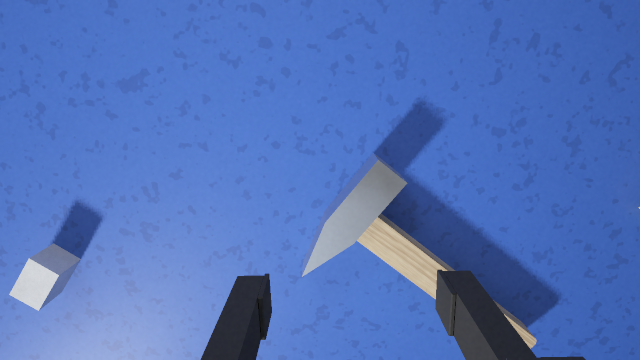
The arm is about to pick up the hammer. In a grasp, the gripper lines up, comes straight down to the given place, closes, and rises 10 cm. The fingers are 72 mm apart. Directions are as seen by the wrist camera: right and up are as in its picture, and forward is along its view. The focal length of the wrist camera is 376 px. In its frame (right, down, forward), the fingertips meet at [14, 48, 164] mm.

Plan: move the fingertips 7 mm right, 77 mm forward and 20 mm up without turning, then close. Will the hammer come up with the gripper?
No

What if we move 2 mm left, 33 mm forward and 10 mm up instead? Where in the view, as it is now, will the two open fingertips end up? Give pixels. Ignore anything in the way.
[274, 255] and [412, 251]

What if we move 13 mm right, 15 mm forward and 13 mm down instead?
[302, 311] and [453, 308]

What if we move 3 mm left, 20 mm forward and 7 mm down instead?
[269, 293] and [416, 290]

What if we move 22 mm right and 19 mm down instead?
[322, 335] and [487, 332]

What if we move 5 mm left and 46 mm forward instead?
[272, 268] and [401, 265]
